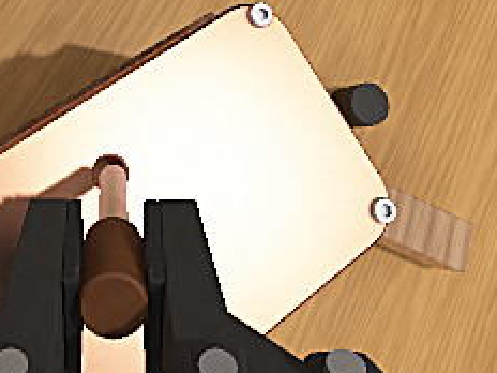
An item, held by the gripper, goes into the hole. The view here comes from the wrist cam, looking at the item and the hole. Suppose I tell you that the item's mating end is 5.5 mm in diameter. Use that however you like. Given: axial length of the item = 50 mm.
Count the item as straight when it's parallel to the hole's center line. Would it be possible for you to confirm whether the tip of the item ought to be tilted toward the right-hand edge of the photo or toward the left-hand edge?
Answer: It ought to be tilted toward the left-hand edge.

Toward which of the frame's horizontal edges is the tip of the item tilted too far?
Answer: Toward the top edge

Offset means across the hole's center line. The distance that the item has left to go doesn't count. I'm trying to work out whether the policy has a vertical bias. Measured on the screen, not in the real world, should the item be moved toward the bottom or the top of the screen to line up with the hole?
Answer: Top

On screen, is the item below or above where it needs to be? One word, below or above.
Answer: below

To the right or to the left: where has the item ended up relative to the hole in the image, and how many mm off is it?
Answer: To the left, 2 mm
